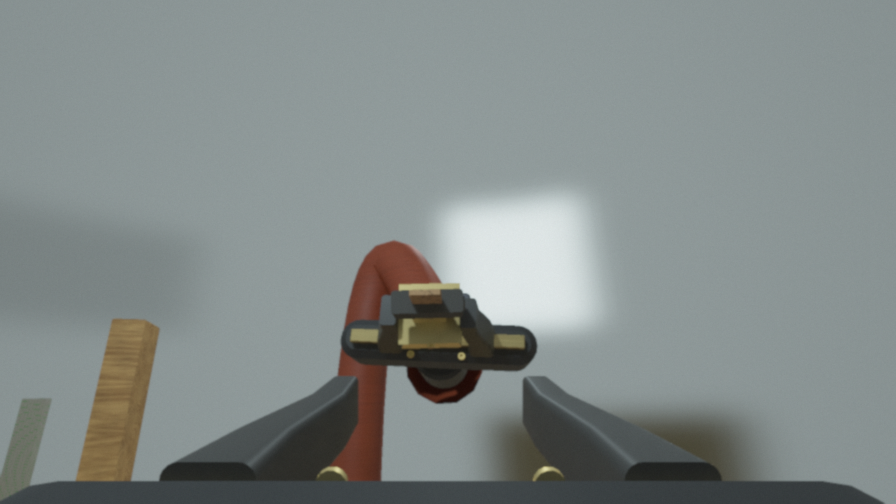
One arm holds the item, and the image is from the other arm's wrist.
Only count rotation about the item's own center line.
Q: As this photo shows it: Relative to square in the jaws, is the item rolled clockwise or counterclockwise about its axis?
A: counterclockwise
